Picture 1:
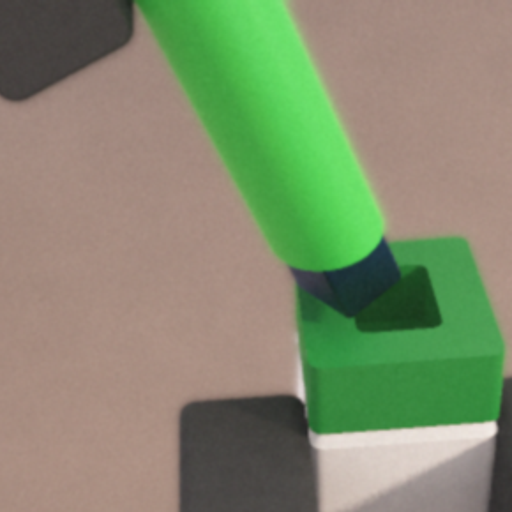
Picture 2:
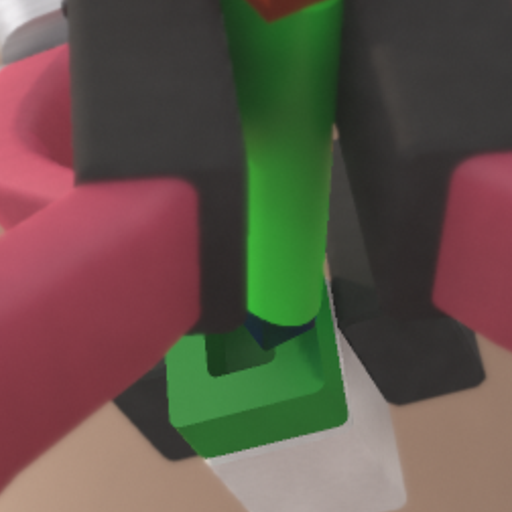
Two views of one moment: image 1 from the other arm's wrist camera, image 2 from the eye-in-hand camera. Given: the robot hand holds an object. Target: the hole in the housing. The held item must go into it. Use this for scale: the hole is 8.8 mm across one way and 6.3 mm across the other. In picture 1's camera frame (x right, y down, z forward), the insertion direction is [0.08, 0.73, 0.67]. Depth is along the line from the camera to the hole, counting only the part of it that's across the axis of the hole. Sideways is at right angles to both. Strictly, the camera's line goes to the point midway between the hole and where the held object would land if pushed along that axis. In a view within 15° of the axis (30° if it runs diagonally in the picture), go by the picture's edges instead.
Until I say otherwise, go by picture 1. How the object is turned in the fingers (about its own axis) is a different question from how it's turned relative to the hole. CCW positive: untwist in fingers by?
-25°

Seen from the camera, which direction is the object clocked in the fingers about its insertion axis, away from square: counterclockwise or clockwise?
counterclockwise

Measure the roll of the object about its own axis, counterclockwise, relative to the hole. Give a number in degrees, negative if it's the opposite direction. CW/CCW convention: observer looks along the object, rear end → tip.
27

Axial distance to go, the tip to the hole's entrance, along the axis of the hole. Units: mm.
2 mm

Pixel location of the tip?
[349, 282]

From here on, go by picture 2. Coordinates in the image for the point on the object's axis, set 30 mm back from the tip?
[272, 54]

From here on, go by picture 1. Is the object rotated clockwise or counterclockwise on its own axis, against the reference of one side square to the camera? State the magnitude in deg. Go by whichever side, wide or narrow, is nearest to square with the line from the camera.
Counterclockwise, 19°

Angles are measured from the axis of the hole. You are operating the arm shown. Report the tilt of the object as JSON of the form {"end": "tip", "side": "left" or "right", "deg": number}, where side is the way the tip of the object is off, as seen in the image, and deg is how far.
{"end": "tip", "side": "right", "deg": 22}

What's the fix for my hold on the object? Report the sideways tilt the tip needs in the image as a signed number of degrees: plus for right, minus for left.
-22°

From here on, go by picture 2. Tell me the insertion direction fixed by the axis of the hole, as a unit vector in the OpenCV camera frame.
[0.46, 0.64, 0.62]

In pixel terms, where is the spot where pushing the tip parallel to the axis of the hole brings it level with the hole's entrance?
[272, 318]

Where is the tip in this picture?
[265, 309]

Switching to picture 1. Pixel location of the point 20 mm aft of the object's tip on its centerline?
[230, 47]

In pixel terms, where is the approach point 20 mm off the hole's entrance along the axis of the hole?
[400, 28]

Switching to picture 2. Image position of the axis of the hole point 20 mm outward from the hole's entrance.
[141, 198]

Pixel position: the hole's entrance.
[237, 326]

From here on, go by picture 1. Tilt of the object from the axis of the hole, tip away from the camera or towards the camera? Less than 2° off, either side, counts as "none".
Away

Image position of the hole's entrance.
[392, 297]

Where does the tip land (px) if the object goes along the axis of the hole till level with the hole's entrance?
[349, 300]

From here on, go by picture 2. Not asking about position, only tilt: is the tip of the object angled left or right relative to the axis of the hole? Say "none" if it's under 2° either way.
Left

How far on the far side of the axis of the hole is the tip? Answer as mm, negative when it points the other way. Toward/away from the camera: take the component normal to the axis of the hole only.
-1
